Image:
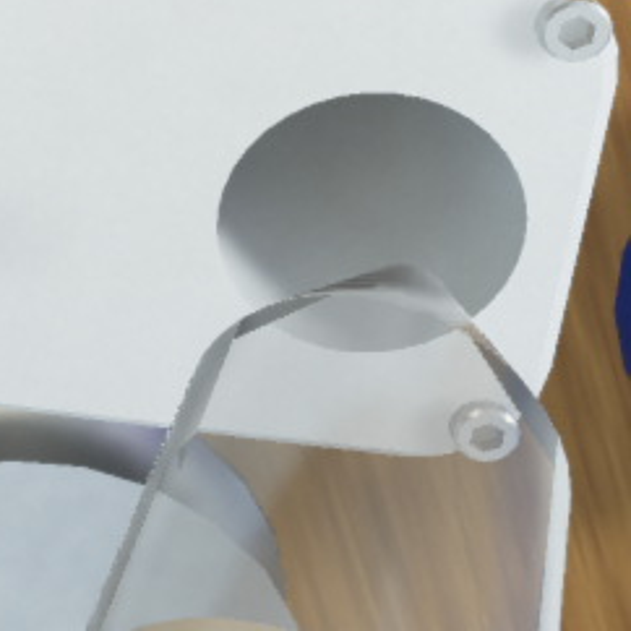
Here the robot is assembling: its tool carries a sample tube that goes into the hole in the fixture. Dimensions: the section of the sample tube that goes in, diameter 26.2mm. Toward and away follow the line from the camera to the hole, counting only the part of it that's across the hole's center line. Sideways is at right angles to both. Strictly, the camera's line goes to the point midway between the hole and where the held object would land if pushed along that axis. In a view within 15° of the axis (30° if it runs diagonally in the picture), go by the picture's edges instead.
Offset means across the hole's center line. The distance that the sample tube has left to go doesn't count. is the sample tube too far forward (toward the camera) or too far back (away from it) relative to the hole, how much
too far forward, 1.6 mm
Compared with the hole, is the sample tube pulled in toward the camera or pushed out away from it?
Pulled in
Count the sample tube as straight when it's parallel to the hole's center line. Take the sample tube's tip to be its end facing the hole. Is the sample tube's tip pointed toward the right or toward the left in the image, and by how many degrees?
Toward the right, 18°
